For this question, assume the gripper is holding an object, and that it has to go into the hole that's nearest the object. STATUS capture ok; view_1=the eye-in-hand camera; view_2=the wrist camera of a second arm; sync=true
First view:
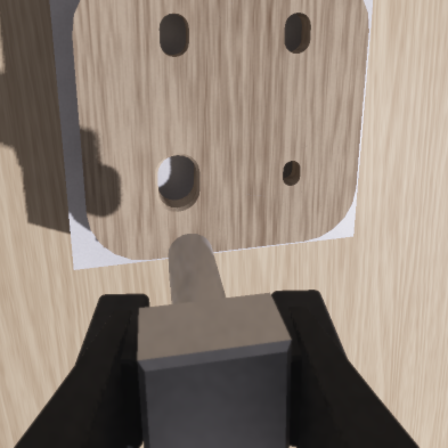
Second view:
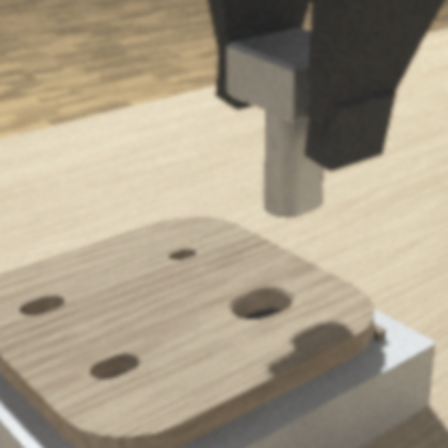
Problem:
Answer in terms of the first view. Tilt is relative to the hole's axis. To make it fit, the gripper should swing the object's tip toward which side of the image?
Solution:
Left

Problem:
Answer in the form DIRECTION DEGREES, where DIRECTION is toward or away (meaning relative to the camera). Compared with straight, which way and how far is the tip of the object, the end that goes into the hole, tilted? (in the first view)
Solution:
away 2

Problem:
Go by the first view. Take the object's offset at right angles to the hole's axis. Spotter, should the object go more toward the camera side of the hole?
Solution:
Yes

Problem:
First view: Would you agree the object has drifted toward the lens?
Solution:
No
